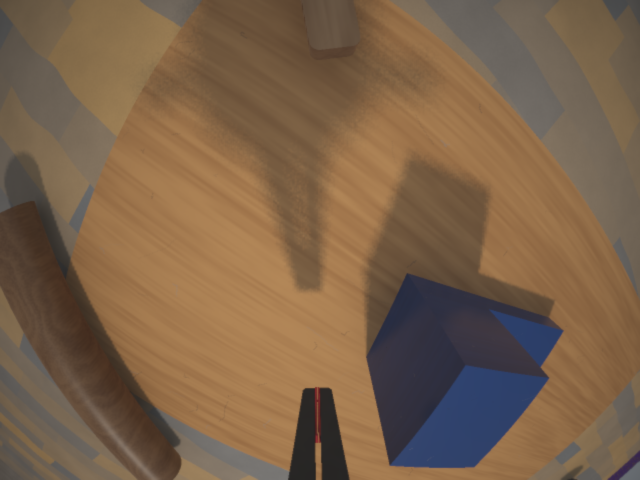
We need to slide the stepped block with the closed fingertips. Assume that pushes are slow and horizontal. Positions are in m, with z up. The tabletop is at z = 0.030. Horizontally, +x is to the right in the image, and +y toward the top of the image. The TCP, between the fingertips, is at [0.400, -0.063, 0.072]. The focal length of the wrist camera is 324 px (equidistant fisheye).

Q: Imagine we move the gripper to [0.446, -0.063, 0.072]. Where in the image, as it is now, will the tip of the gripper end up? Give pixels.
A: [419, 386]

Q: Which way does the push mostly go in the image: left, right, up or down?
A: right

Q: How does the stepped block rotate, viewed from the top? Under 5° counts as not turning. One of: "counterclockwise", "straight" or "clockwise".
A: straight
